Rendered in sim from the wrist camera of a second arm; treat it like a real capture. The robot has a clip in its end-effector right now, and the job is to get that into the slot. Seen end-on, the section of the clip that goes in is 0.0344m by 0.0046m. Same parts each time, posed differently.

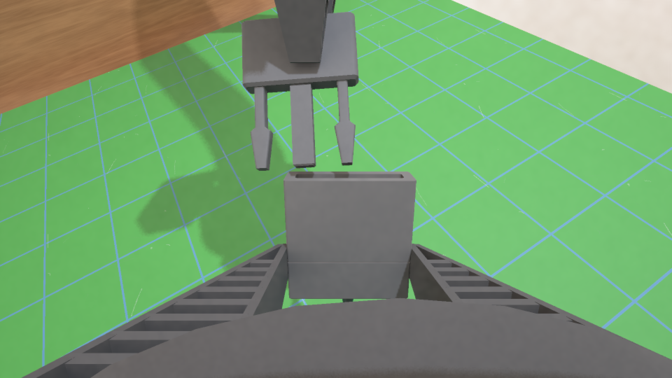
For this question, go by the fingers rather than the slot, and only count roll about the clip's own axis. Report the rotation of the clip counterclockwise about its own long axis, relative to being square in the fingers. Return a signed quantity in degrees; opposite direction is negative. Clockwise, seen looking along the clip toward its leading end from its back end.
1
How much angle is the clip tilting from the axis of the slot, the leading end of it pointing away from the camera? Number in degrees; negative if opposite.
-24
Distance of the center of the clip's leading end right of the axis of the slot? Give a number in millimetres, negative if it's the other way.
-14.5
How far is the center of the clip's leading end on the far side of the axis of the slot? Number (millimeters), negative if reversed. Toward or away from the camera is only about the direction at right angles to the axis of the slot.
-0.6
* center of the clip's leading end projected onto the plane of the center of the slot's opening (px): (305, 176)
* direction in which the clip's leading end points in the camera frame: [0.05, 0.99, -0.13]
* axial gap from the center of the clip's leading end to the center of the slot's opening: 3.3 mm

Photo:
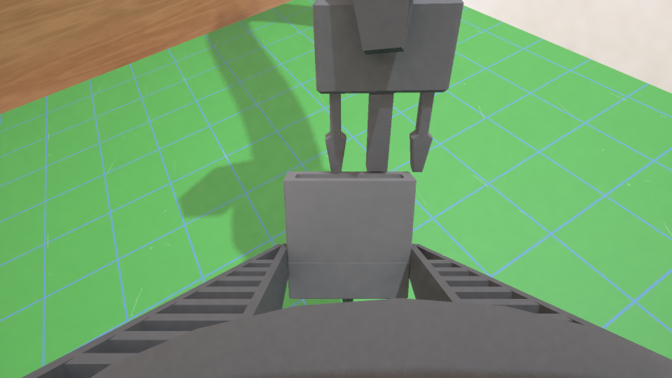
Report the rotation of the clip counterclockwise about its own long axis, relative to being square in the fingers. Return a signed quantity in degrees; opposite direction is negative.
21
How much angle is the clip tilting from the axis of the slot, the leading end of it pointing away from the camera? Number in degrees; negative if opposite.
17
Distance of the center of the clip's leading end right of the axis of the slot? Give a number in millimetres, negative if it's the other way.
9.0
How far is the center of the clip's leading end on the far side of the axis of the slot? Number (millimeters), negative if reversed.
5.8
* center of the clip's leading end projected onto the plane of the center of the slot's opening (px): (376, 172)
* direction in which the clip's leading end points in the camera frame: [0.01, 0.83, 0.56]
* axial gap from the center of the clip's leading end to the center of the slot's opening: 1.0 mm

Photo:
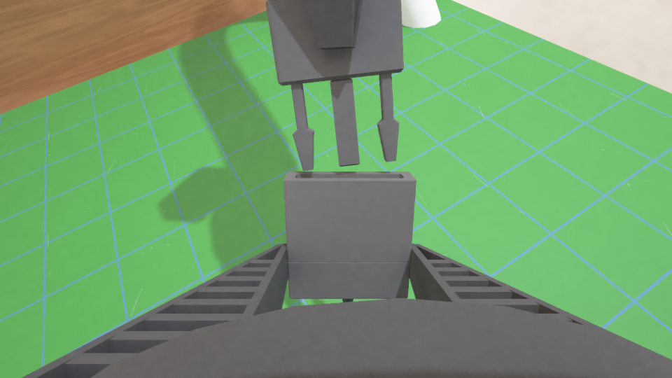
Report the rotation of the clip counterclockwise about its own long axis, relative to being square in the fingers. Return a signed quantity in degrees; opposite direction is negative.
23
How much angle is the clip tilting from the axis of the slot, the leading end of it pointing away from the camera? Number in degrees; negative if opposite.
1
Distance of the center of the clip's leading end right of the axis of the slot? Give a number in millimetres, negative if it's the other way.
-0.1
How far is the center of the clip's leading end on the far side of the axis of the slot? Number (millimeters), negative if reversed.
2.9
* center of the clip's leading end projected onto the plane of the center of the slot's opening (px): (349, 173)
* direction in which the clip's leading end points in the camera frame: [0.11, 0.95, 0.31]
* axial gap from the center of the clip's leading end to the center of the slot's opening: 3.2 mm
